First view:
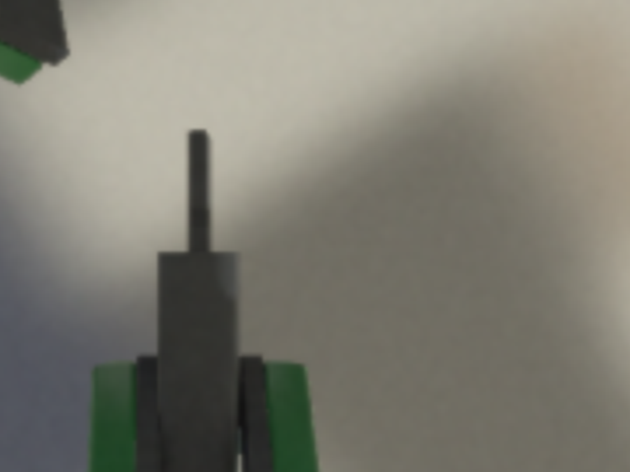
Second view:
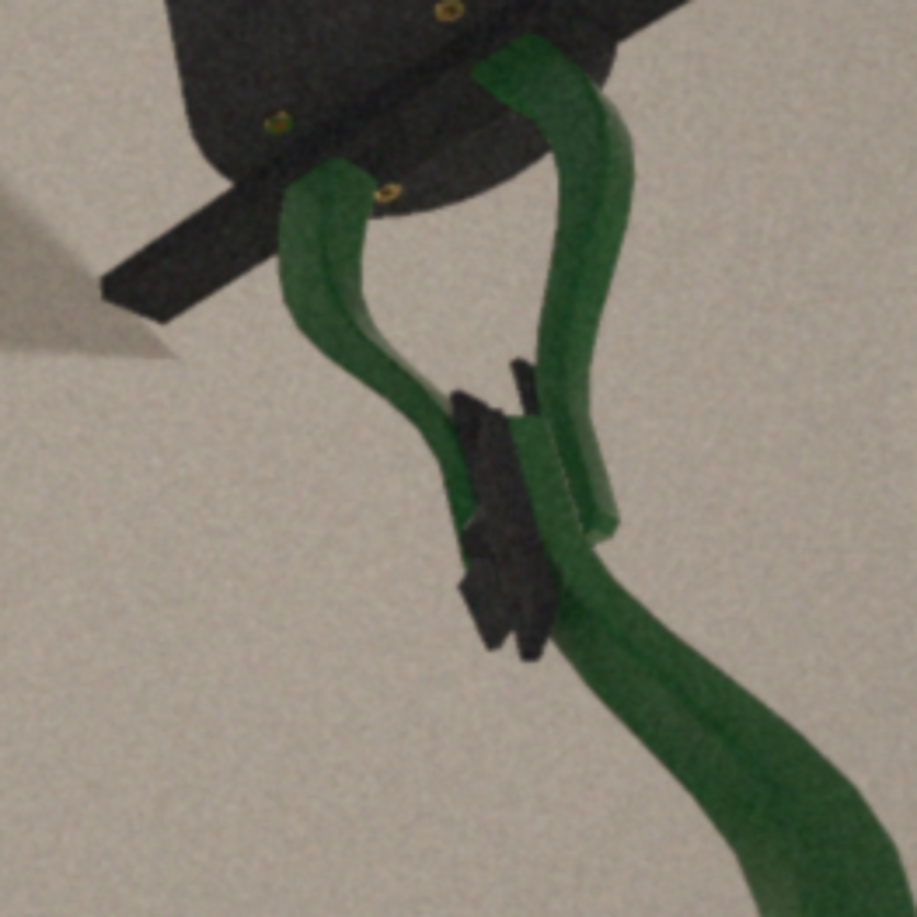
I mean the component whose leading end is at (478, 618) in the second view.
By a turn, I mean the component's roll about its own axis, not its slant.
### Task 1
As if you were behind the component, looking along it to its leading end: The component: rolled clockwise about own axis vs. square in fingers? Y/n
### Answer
No

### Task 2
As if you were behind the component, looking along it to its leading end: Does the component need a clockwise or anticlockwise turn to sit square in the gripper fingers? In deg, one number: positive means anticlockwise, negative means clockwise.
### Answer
-6

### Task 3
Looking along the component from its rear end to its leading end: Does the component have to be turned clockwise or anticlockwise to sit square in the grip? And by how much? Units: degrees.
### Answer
6 deg clockwise
